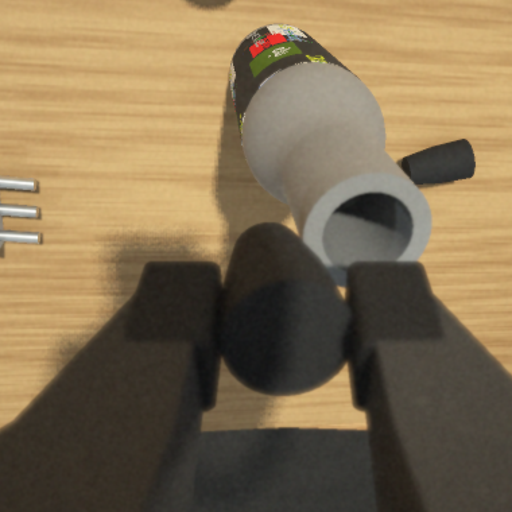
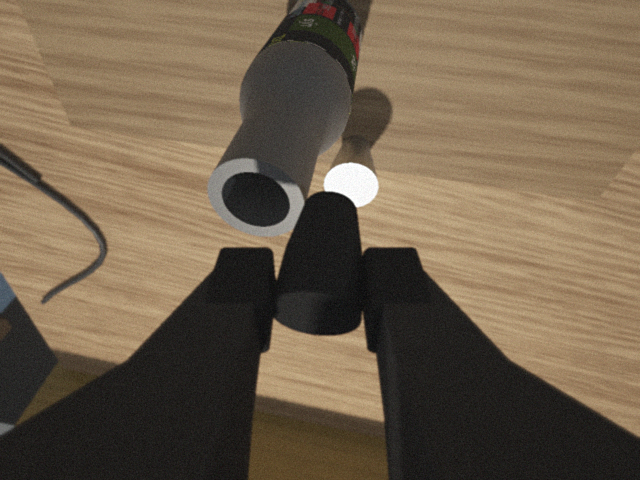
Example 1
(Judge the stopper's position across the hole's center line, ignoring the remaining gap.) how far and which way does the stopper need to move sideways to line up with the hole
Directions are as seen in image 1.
17.5 mm right

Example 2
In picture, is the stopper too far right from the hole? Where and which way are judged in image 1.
No

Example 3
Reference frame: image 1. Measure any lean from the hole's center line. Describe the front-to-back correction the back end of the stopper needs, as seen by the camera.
Leaning away from the camera

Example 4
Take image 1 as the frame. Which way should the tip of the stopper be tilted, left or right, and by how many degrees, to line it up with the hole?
Right, 2 degrees

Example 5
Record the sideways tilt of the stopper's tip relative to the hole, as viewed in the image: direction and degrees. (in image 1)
Left, 2°

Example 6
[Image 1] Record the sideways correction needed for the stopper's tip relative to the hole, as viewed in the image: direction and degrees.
Right, 2°
